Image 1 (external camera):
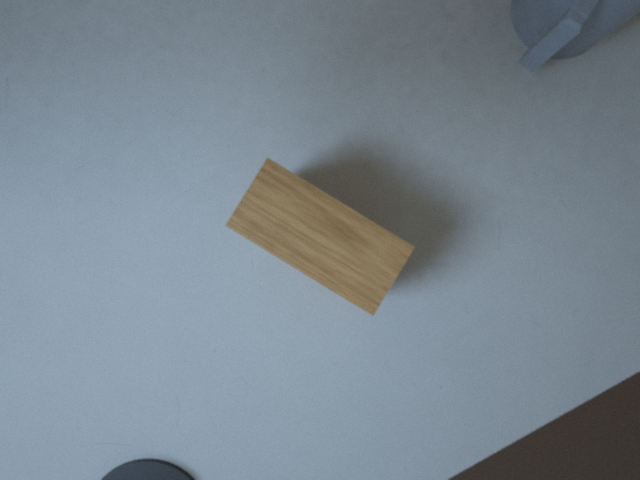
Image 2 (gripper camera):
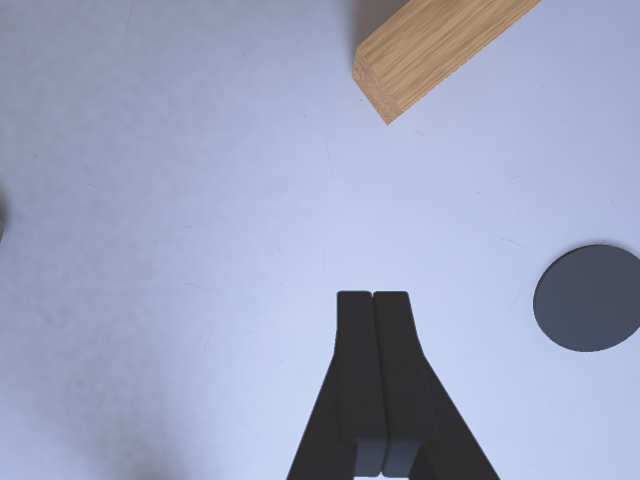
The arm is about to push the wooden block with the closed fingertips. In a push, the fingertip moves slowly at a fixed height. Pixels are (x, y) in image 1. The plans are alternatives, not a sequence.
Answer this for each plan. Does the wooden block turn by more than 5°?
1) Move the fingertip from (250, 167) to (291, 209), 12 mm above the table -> No
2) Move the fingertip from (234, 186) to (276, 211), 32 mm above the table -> No
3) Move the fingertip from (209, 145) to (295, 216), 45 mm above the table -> No
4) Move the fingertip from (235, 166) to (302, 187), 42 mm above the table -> Yes
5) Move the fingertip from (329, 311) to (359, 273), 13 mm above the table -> Yes
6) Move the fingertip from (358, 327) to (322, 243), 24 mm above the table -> Yes
